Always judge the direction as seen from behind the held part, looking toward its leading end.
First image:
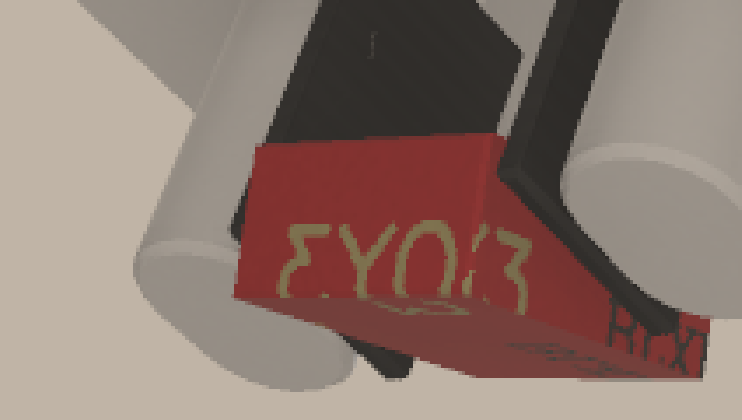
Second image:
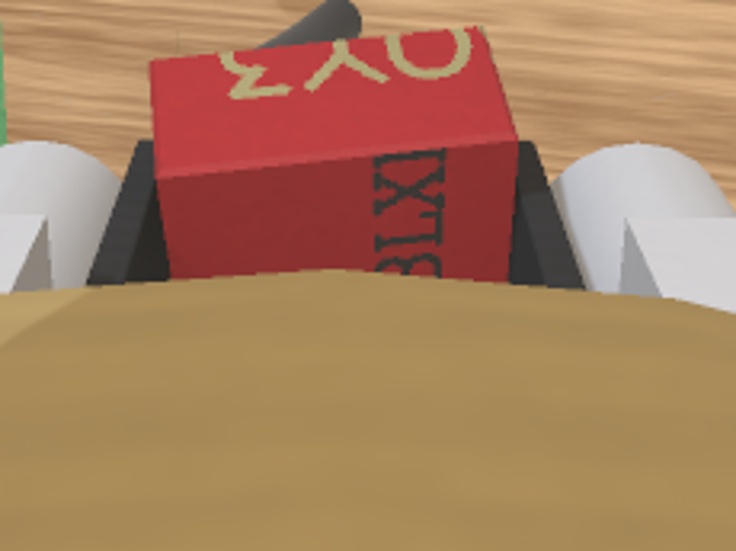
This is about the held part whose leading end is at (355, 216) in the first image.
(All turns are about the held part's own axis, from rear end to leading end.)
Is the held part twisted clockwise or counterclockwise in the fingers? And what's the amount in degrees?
7° counterclockwise

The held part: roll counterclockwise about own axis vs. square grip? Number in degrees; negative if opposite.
7
